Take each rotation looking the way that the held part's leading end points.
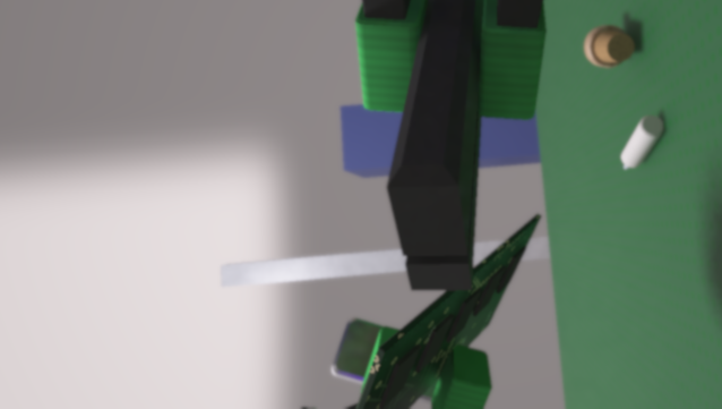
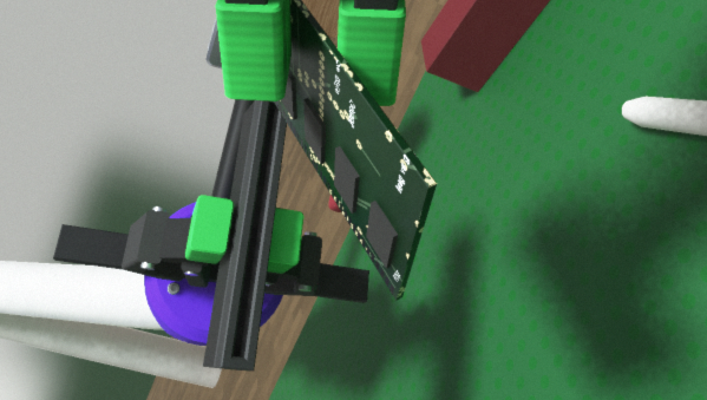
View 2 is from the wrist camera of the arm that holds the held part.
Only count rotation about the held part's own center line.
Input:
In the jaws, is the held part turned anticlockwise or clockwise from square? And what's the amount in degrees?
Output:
Anticlockwise, 31°
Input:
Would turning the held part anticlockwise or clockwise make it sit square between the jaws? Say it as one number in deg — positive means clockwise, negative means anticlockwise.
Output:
31
